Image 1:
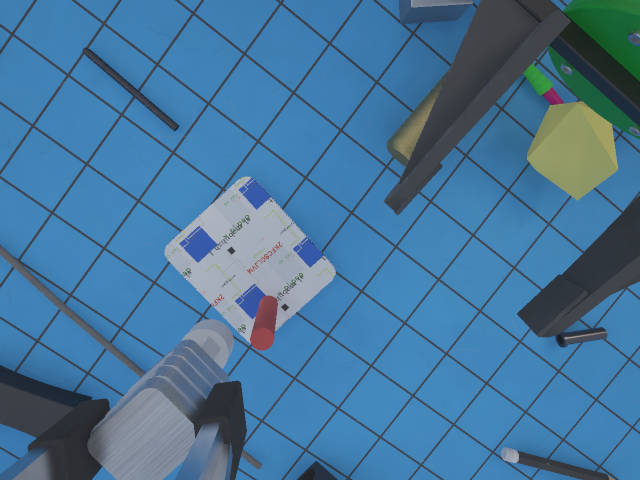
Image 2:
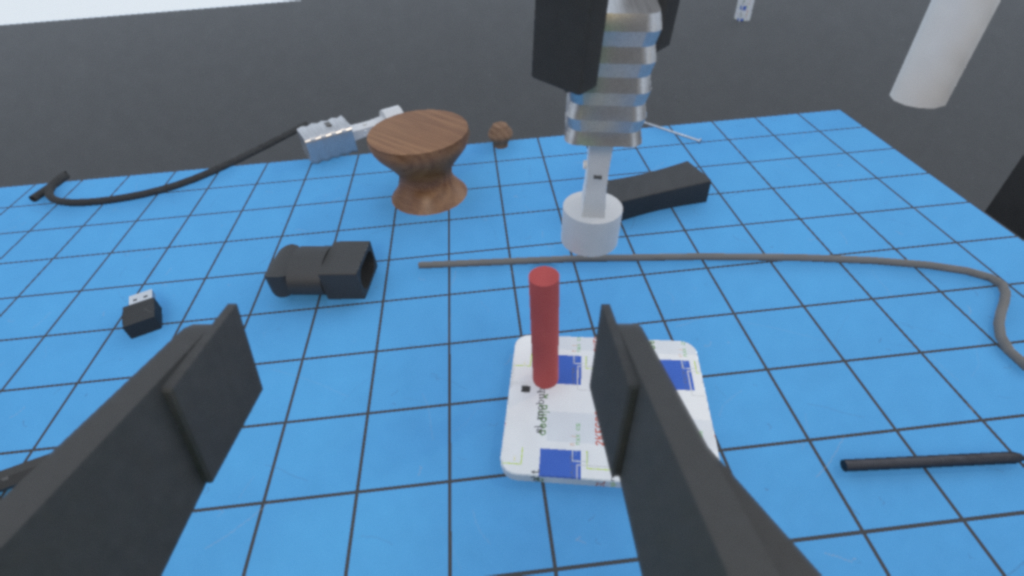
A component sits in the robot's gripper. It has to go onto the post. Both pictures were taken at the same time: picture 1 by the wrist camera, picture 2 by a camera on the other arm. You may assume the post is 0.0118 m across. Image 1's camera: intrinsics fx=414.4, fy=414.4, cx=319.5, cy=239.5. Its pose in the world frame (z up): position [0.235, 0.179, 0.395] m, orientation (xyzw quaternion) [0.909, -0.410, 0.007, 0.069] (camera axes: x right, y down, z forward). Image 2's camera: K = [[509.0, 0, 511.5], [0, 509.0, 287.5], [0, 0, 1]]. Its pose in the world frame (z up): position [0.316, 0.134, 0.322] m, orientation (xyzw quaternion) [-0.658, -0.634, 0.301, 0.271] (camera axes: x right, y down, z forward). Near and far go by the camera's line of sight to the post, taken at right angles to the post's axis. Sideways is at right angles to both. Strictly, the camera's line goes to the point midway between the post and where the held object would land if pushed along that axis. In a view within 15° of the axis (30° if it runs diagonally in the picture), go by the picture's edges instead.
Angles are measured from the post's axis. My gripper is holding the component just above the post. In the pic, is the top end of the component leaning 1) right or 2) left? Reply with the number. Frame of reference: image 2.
1
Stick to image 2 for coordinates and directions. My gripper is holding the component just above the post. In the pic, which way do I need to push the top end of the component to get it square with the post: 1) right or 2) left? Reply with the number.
2
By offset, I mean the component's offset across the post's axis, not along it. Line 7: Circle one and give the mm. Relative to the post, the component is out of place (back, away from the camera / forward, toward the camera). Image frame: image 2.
Back, away from the camera, 17.3 mm
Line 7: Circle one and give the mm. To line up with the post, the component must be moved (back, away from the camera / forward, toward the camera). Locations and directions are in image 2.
Forward, toward the camera, 17.3 mm
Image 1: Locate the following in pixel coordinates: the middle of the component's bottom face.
(210, 341)
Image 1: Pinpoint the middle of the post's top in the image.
(262, 339)
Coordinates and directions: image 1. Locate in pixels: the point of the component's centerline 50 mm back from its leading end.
(180, 387)
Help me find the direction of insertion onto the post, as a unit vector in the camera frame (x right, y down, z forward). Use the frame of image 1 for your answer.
[-0.07, -0.12, 0.99]
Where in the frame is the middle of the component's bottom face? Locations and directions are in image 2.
(588, 239)
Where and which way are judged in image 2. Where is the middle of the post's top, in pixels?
(544, 276)
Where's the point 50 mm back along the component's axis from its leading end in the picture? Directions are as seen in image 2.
(602, 118)
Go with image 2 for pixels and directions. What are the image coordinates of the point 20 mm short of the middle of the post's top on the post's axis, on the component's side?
(543, 233)
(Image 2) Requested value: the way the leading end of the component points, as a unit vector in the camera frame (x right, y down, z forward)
[0.01, 0.73, 0.68]
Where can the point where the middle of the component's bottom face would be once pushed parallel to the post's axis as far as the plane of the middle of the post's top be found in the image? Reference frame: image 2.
(588, 248)
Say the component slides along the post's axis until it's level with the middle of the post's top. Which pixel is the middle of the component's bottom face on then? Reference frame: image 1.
(212, 338)
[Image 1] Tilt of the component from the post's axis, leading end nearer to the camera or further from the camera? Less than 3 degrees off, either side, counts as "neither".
neither
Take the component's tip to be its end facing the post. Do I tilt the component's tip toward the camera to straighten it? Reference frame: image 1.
Yes.
